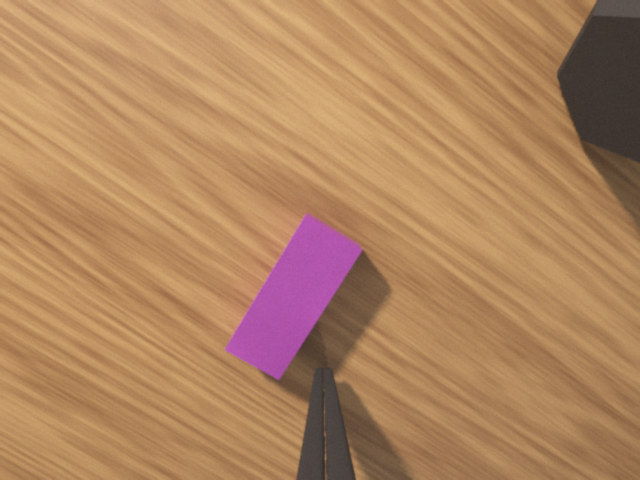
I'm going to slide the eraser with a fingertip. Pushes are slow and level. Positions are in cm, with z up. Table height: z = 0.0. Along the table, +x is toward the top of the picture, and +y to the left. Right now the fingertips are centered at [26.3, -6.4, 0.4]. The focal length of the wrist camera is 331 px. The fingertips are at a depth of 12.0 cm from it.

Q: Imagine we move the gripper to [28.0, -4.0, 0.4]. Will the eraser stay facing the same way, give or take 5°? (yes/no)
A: no

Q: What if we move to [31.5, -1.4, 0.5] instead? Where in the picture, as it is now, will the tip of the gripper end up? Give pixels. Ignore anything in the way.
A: [174, 232]
